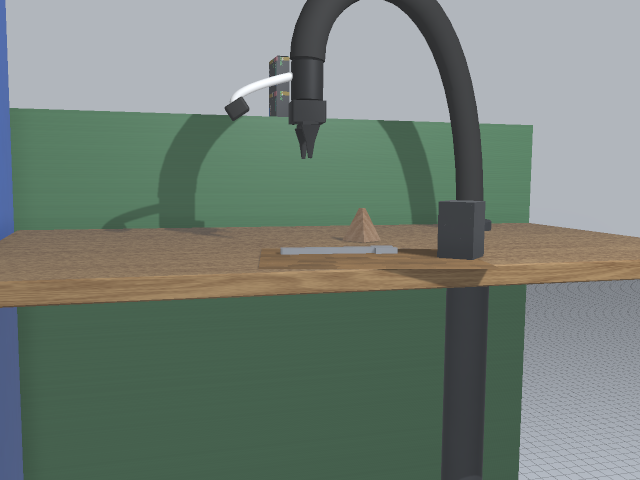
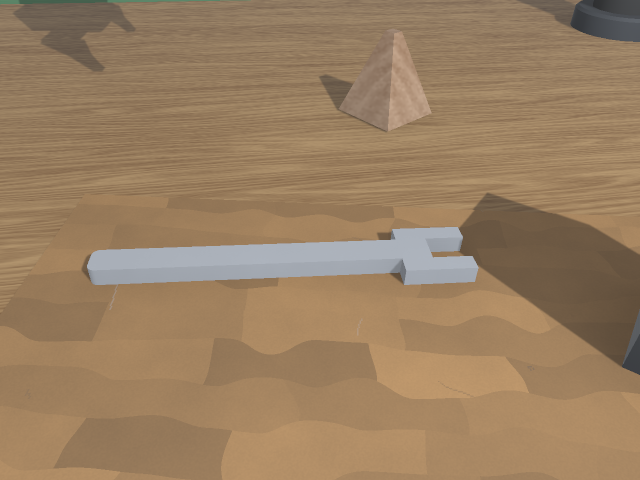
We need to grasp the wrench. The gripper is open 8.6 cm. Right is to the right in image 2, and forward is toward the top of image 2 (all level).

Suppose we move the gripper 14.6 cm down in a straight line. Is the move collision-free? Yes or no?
No
